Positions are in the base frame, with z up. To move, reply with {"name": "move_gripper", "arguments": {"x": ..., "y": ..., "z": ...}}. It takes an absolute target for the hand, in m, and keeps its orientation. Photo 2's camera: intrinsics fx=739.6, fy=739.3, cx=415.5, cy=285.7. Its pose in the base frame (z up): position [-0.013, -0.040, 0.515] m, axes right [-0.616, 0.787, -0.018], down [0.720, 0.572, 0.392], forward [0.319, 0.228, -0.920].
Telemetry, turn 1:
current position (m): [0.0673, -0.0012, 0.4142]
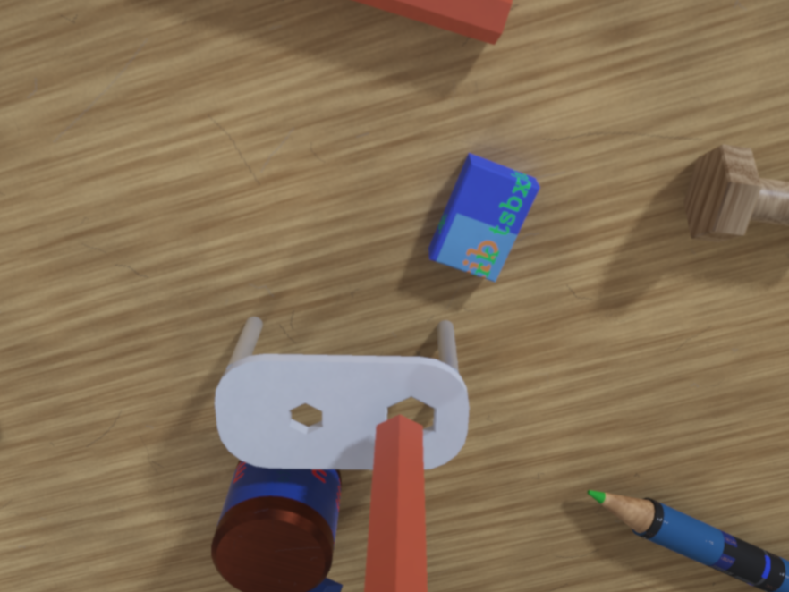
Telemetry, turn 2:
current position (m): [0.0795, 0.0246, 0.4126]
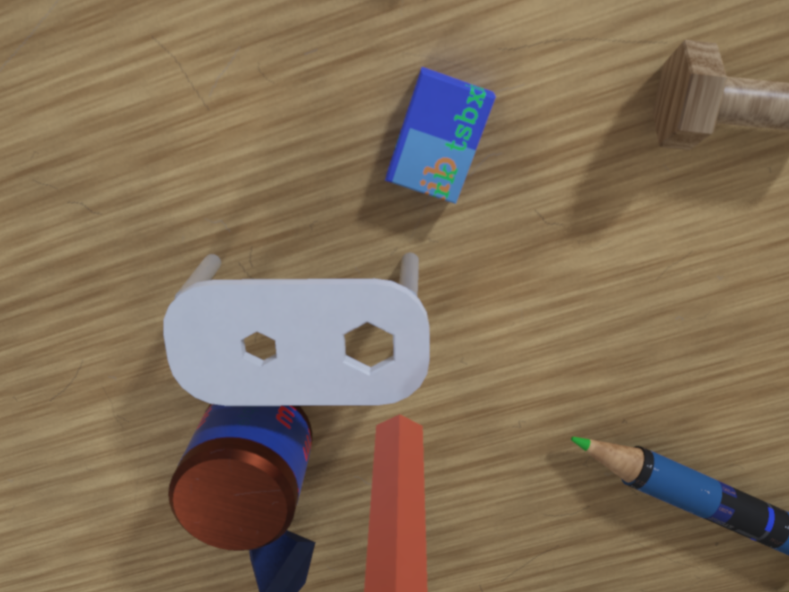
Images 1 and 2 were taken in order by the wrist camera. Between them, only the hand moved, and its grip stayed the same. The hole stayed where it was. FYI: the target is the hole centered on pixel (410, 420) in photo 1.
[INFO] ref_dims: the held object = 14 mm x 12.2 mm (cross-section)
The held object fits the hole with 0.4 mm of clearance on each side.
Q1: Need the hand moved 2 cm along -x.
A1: {"name": "move_gripper", "arguments": {"x": 0.0595, "y": 0.0246, "z": 0.4126}}
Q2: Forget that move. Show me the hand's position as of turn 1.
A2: [0.0673, -0.0012, 0.4142]
